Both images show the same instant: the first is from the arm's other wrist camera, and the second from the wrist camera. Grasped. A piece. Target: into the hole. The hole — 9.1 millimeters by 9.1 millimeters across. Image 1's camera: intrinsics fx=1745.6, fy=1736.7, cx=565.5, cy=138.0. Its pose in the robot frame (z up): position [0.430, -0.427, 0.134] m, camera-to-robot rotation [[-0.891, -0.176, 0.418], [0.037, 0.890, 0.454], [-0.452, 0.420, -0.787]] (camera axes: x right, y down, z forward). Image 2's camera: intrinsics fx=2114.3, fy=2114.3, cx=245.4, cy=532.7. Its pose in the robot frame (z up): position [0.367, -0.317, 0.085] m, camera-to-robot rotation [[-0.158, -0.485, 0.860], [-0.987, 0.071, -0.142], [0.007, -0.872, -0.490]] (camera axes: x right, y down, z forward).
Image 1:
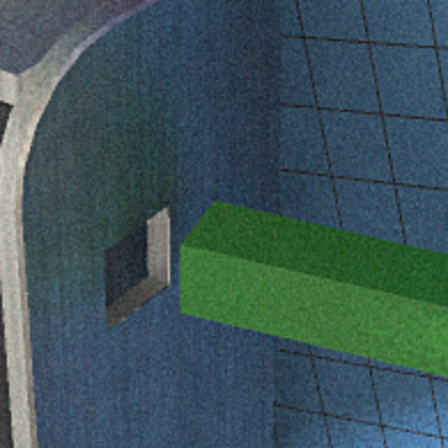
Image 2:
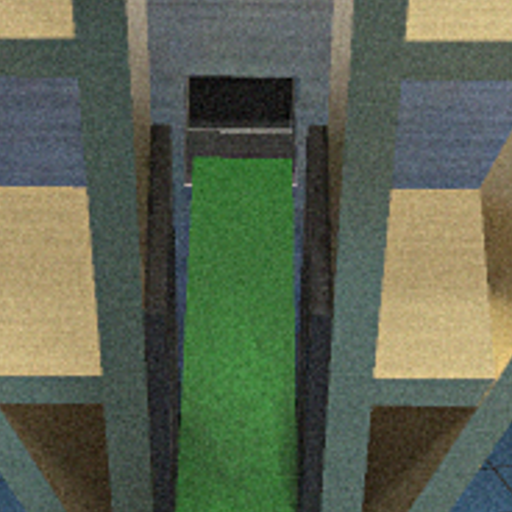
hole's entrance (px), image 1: (138, 268)
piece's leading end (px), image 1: (197, 256)
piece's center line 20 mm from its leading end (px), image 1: (398, 303)
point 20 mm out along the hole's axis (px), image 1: (316, 343)
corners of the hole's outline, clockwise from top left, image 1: (105, 252), (168, 207), (169, 284), (108, 331)
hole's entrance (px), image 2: (240, 131)
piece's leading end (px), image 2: (242, 199)
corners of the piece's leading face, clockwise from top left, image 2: (193, 157), (292, 158), (290, 240), (194, 239)
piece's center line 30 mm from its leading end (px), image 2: (238, 439)
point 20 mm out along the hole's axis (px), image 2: (240, 220)
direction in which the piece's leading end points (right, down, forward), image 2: [0.01, -0.68, 0.73]
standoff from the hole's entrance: 3.3 mm
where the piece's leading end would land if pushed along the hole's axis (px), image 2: (242, 185)
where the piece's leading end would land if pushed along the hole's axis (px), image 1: (169, 244)
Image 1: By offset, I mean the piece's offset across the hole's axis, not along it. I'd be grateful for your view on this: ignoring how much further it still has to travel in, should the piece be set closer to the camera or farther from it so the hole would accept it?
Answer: closer
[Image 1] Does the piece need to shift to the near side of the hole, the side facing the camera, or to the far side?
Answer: near
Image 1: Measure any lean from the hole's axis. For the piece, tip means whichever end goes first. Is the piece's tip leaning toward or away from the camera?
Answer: It's leaning toward the camera.
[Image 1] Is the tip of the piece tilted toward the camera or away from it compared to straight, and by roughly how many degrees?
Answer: Toward the camera, 11°
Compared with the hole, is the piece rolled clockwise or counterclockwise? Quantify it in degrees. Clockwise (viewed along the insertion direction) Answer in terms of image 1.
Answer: 0 degrees
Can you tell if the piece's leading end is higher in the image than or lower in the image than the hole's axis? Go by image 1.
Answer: higher
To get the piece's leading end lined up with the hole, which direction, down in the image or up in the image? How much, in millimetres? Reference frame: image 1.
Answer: down, 3.2 mm
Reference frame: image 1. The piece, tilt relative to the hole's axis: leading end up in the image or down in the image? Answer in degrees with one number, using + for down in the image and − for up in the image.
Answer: +9
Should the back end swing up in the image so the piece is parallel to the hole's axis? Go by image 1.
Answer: no
